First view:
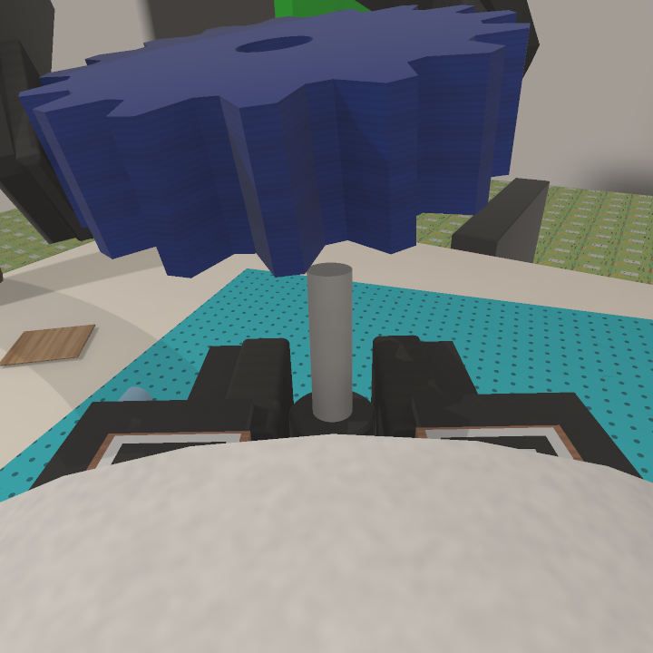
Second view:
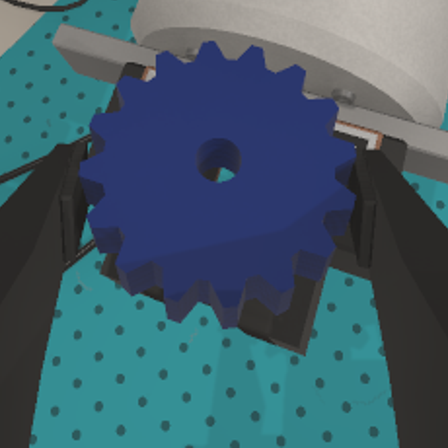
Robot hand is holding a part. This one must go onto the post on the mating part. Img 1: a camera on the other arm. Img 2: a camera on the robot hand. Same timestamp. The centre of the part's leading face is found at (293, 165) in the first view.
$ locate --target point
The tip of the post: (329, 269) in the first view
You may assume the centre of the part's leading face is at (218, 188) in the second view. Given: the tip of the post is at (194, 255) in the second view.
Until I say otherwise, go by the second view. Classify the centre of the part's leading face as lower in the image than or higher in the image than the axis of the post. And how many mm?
higher, 9.0 mm
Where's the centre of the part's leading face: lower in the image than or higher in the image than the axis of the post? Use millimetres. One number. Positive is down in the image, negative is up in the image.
-9.0
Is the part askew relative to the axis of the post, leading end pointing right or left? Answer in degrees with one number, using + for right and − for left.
-9
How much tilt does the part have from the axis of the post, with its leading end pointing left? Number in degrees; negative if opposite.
+9
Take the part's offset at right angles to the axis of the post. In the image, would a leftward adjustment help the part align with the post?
Yes
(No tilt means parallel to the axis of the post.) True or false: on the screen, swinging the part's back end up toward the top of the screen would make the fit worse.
True
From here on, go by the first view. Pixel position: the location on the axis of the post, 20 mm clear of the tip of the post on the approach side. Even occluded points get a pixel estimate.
(325, 115)
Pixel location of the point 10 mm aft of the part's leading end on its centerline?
(276, 61)
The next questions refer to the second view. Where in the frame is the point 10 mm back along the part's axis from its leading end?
(218, 163)
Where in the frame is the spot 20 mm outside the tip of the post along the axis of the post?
(171, 241)
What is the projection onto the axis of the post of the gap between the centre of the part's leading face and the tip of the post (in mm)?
15.3 mm
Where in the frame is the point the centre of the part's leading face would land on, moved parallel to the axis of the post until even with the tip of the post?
(231, 202)
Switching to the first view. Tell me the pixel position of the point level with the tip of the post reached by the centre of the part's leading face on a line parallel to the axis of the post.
(299, 296)
